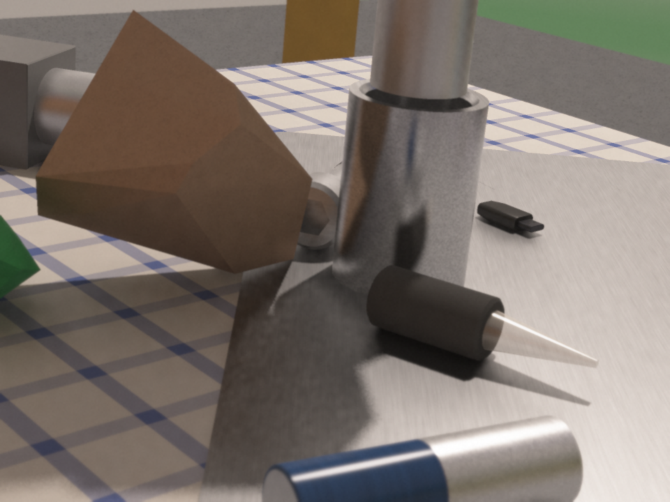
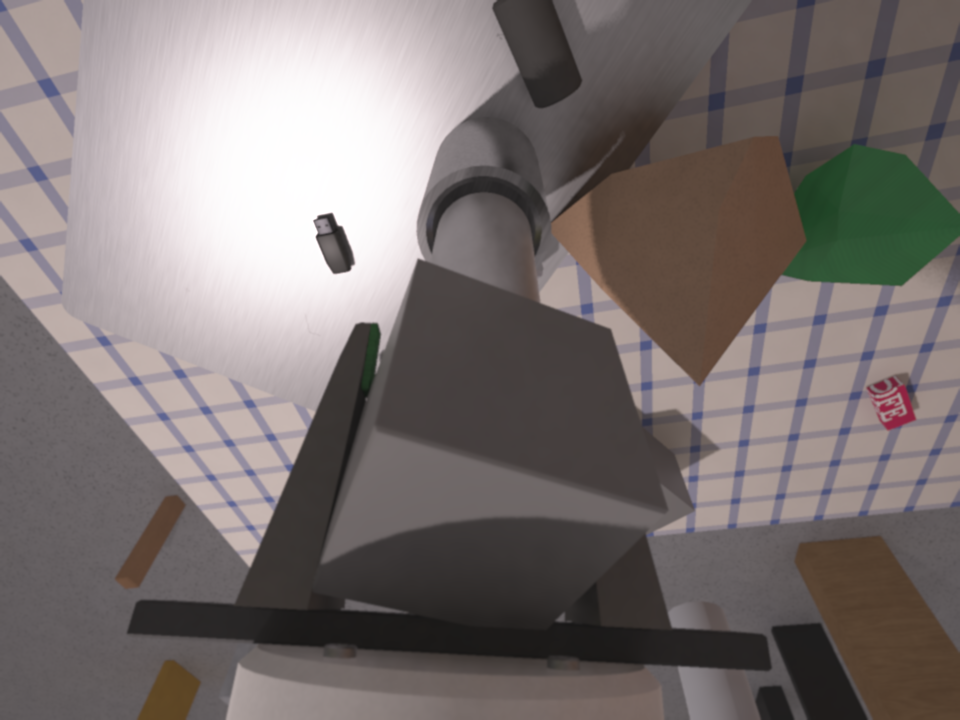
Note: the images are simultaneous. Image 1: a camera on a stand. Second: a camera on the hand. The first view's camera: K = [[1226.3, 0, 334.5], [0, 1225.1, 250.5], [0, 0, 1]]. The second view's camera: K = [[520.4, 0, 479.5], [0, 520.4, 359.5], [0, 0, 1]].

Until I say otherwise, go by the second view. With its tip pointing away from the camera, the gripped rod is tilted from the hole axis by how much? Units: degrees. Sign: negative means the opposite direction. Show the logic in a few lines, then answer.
If it were straight, the gripped rod would be seen about 24° from end-on
It's seen about 24° from end-on
Its back end leans 24 - 24 = 0°
So: 0
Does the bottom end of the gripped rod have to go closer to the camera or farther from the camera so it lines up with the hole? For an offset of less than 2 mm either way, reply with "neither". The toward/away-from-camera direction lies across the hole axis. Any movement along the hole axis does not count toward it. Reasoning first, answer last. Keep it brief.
The second view: tip at (484, 239), hole at (483, 234)
The first view: tip at (418, 86), hole at (419, 94)
Let g be the gap along the axis, d the offset away from the second view's camera, and s the offset to the right in the second view
s ≈ 0.2 mm
In the second view it looks 1.5 mm out along the axis: 0.4 g + 0.91 d = 1.5
In the first view it looks 2.3 mm out along the axis: 0.97 g + 0.19 d - 0.12 s = 2.3
Solving: g = 2.3 mm, d = 0.7 mm
So: neither
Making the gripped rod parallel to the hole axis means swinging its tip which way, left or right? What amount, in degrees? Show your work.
Tip at (484, 239)
50 mm back along its center line: (480, 322)
If it were straight, that would be at (480, 322)
The difference has a component of 0.3 px right
At about 3.94 px/mm, that's 0.3 / 3.94 = 0.1 mm
Its back end leans asin(0.1 / 50) = 0° that way
So: 0°
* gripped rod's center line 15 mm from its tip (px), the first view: (423, 40)
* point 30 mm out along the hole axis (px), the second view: (481, 277)
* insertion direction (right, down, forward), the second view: [0.02, -0.61, 0.79]
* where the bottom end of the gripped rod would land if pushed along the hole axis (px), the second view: (484, 236)
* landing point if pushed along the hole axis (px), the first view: (417, 93)
